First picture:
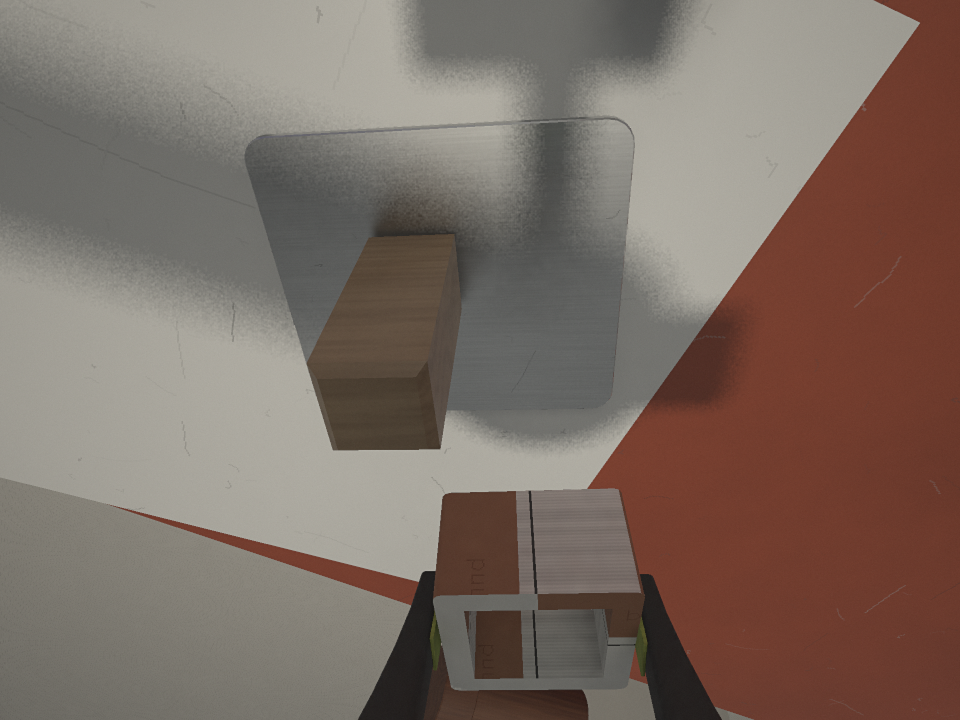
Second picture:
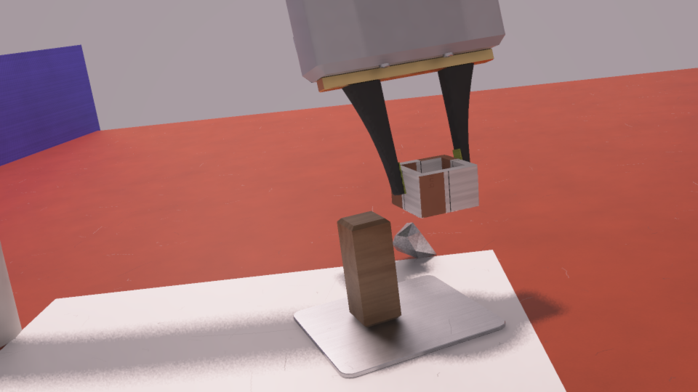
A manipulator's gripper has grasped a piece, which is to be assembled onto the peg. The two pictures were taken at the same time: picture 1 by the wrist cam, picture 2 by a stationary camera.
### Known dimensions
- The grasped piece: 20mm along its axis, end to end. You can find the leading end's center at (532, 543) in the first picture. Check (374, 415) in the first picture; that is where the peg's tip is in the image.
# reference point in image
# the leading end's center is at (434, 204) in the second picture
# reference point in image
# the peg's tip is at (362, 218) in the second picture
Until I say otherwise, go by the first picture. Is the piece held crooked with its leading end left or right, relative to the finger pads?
left
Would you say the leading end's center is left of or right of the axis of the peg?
right
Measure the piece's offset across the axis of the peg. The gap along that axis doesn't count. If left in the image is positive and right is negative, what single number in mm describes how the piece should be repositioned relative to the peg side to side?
+32.4 mm
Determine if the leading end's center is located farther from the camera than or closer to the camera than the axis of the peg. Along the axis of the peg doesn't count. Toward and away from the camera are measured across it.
farther
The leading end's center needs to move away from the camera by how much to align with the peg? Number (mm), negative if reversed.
-22.9
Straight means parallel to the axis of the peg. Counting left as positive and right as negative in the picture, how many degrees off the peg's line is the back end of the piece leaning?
-2°
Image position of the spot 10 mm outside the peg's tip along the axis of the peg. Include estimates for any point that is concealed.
(362, 455)
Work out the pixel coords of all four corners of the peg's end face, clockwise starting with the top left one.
(316, 379), (415, 377), (427, 449), (337, 450)
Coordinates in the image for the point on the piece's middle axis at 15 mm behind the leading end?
(536, 616)
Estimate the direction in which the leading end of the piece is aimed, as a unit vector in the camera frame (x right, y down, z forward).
[0.02, -0.60, 0.80]
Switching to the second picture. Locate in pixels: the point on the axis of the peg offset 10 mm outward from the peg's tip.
(360, 199)
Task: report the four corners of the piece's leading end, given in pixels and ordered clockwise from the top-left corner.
(391, 203), (446, 192), (480, 205), (420, 218)
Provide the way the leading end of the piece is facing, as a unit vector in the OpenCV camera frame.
[0.09, 0.96, 0.26]
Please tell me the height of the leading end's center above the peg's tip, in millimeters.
7.0
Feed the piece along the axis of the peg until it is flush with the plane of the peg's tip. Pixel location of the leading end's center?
(436, 218)
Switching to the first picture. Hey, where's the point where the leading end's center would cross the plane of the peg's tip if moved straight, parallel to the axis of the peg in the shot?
(531, 514)
